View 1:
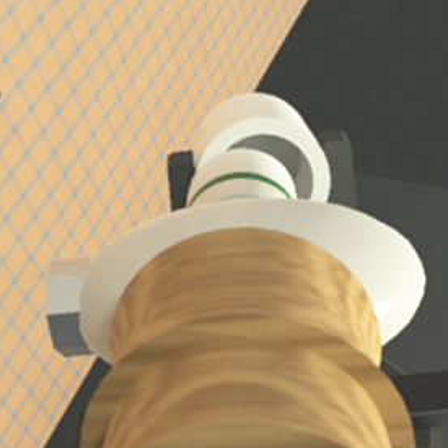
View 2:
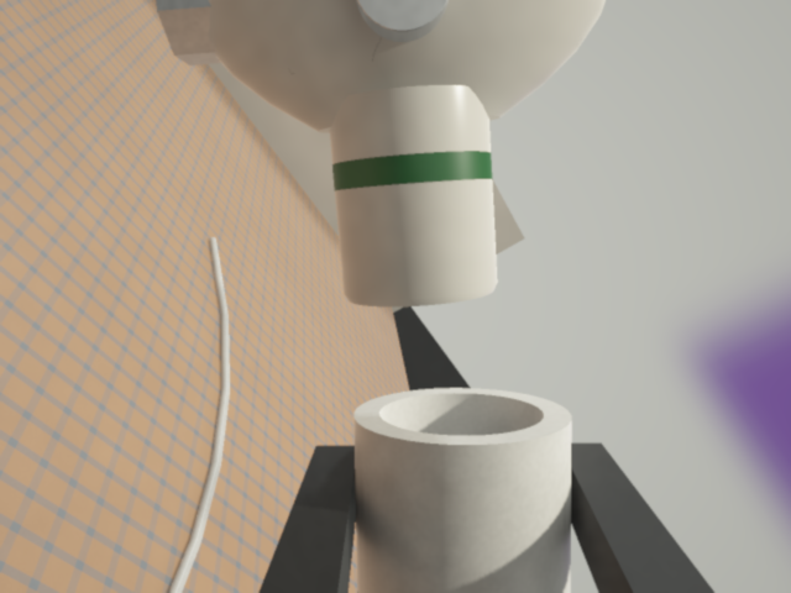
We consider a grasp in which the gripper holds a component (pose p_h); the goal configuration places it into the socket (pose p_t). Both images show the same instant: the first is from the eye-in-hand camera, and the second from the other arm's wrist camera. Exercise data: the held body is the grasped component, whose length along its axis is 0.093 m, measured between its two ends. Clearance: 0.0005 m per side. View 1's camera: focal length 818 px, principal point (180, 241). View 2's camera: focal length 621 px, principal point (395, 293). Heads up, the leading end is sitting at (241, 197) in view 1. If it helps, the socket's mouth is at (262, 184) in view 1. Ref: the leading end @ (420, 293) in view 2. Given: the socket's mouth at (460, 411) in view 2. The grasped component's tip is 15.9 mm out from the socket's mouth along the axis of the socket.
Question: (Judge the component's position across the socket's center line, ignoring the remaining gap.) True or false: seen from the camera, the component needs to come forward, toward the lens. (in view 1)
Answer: False

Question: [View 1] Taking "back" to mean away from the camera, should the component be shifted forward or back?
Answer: back

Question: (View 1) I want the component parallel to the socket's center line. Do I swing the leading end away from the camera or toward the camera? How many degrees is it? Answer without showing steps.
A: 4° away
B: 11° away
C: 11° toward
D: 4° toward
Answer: A

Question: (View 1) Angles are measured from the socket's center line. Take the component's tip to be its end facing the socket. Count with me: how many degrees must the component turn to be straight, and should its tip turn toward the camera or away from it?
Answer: 4 degrees, away from the camera.

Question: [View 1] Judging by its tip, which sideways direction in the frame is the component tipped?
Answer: Right
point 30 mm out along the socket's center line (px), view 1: (275, 226)
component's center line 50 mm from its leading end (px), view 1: (243, 324)
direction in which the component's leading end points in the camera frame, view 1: [0.06, -0.41, 0.91]
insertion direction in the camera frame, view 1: [0.02, -0.33, 0.95]
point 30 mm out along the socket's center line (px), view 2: (459, 187)
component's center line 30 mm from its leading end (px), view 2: (404, 65)
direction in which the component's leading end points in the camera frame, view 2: [0.07, 0.99, 0.15]
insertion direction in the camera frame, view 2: [0.01, 1.00, 0.07]
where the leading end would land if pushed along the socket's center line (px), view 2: (421, 408)
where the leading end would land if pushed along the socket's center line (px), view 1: (237, 177)
